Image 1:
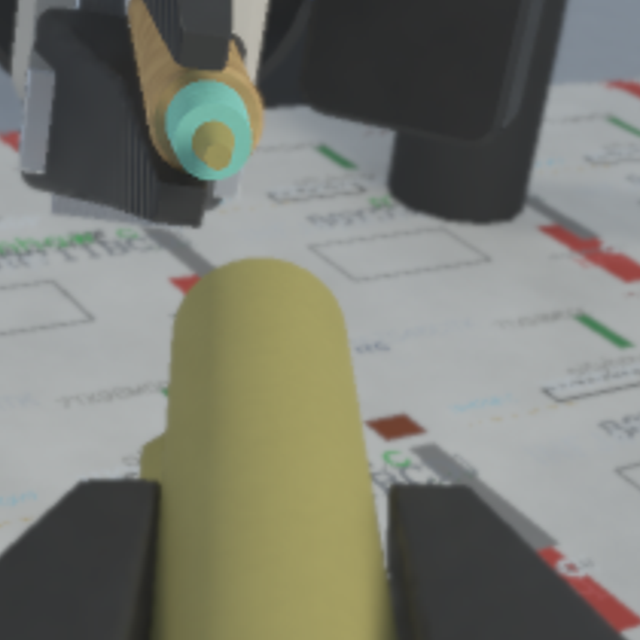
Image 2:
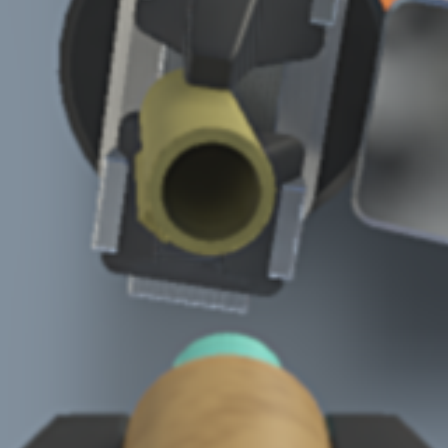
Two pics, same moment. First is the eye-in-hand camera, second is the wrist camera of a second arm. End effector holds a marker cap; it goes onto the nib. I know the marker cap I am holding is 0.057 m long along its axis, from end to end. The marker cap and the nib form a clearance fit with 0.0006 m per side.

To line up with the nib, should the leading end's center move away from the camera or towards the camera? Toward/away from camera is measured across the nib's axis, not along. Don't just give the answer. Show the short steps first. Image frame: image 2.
Image 2: leading end at [211, 192], nib at [226, 357]
Image 1: leading end at [259, 338], nib at [218, 157]
Let g be the gap along the axis, d the offset away from image 2's camera, and s the offset to the right in image 2
s ≈ -1.6 mm
In image 2 it looks 17.5 mm out along the axis: 0.36 g - 0.93 d - 0.02 s = 17.5
In image 1 it looks -1.3 mm across the axis (right is positive): -0.91 d + 0.43 s = -1.3
Solving: g = 50.3 mm, d = 0.7 mm
Final answer: towards
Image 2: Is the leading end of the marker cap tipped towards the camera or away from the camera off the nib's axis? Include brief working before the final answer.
Leading end at [211, 192]
50 mm back along its center line: [190, 124]
If it were straight, that would be at [214, 97]
The difference has a component of 27.5 px away from the camera
At about 7.31 px/mm, that's 27.5 / 7.31 = 3.8 mm
Its rear end leans asin(3.8 / 50) = 4° that way, so its leading end points towards the camera
Final answer: towards
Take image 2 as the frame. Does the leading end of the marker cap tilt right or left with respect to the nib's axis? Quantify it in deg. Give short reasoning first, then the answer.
Leading end at [211, 192]
50 mm back along its center line: [190, 124]
If it were straight, that would be at [214, 97]
The difference has a component of 23.4 px left
At about 7.35 px/mm, that's 23.4 / 7.35 = 3.2 mm
Its rear end leans asin(3.2 / 50) = 4° that way, so its leading end points right
Final answer: right, 4°
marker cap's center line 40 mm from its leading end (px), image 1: [272, 618]
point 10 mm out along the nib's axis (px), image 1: [226, 182]
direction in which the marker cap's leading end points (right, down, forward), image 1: [-0.01, -0.46, 0.89]
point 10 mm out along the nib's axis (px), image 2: [226, 313]
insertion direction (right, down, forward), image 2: [0.00, 0.38, -0.93]
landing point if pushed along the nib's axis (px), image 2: [204, 364]
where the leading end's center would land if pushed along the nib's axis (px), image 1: [210, 171]
